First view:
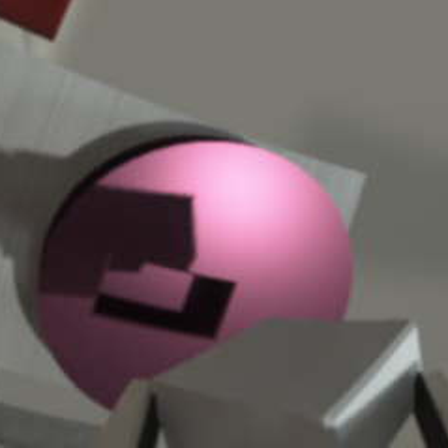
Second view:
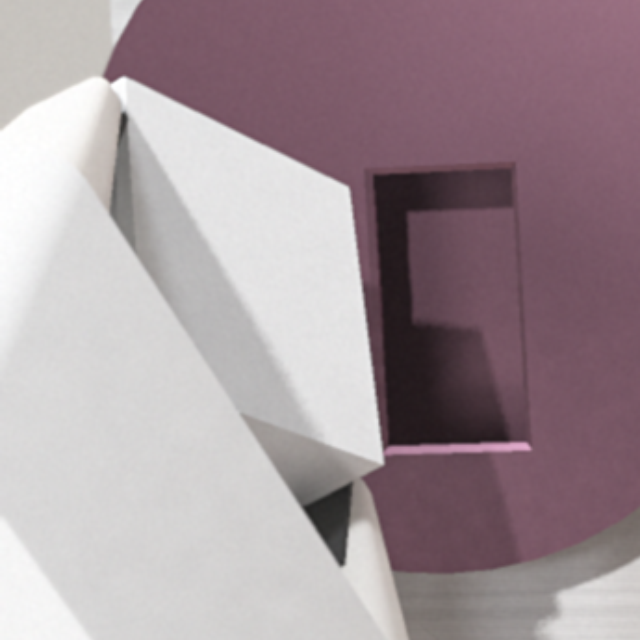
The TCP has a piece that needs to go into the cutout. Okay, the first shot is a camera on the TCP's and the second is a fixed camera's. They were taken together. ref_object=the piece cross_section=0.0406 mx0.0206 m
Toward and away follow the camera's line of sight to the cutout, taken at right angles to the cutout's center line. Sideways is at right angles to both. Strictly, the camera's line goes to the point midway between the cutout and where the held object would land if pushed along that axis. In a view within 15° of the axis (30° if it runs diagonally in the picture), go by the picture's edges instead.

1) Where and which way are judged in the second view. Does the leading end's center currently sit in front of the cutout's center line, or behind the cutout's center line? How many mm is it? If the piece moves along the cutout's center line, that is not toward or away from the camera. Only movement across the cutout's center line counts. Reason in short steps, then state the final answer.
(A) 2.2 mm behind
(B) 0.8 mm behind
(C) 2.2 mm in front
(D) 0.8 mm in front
The second view: leading end at (311, 357), cutout at (447, 308)
The first view: leading end at (219, 383), cutout at (164, 300)
Let g be the gap along the axis, d the offset away from the second view's camera, and s the offset downward in the second view
s ≈ -0.8 mm
In the second view it looks 18.2 mm out along the axis: 0.34 g + 0.94 d = 18.2
In the first view it looks 23.8 mm out along the axis: 0.47 g - 0.81 d - 0.35 s = 23.8
Solving: g = 51.4 mm, d = 0.8 mm
Final answer: B
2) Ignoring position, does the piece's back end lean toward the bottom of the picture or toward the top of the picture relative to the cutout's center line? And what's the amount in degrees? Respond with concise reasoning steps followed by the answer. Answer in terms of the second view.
Leading end at (311, 357)
20 mm back along its center line: (195, 311)
If it were straight, that would be at (247, 382)
The difference has a component of 86.5 px toward the top of the picture
At about 8.28 px/mm, that's 86.5 / 8.28 = 10.4 mm
Its back end leans asin(10.4 / 20) = 31° that way, so its leading end points toward the bottom of the picture
Final answer: Up, 31°
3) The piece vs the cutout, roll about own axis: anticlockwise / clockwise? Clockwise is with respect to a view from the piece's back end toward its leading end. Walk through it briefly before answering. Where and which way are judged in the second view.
Across its leading end, its midline runs from (297, 232) to (325, 491)
Matched to the cutout, that would run from (338, 217) to (281, 504)
So it's rolled about 22° anticlockwise
Final answer: Anticlockwise
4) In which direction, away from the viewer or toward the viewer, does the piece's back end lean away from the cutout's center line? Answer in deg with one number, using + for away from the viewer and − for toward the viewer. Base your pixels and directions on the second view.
+15
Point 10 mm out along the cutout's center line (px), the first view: (172, 313)
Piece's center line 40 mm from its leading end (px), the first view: (384, 405)
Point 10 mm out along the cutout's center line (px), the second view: (426, 317)
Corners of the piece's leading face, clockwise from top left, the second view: (246, 261), (349, 202), (381, 462), (270, 520)
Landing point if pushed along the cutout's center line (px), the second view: (440, 306)
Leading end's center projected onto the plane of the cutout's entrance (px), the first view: (167, 297)
